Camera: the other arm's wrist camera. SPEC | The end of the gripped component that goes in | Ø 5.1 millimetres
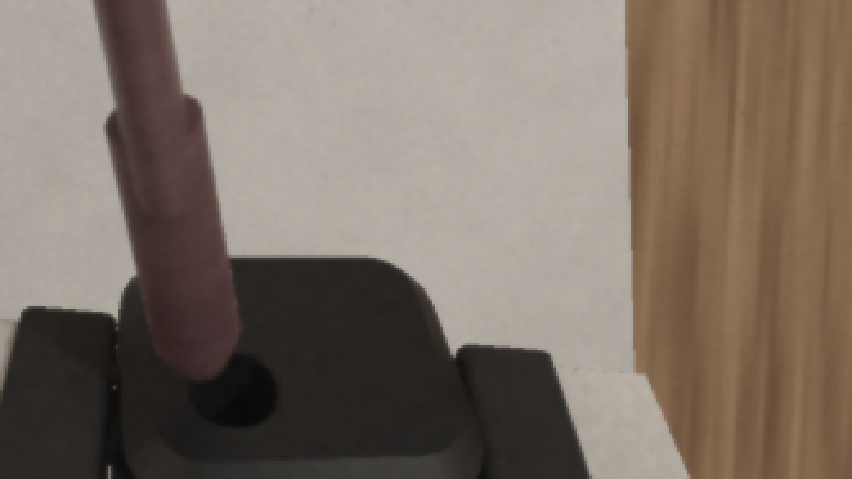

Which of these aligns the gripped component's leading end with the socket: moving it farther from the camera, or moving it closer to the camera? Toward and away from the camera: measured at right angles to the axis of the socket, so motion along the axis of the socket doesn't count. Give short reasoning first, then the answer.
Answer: Tip at [201, 360], socket at [232, 385]
Gap along the axis ≈ 2.6 mm
Pushed straight in, it lands at [198, 392]
Its miss has a component of 11.7 px closer to the camera
Scale that way ≈ 14.07 px/mm
Offset = 11.7 / 14.07 = 0.8 mm
Answer: Farther
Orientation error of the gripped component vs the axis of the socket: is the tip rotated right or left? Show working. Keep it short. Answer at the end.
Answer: Tip at [201, 360]
20 mm back along its center line: [144, 70]
If it were straight, that would be at [235, 75]
The difference has a component of 92.1 px left
At about 20.07 px/mm, that's 92.1 / 20.07 = 4.6 mm
Its rear end leans asin(4.6 / 20) = 13° that way, so its tip points right
Answer: Right
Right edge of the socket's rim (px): [277, 392]
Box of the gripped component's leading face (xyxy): [177, 341, 226, 381]
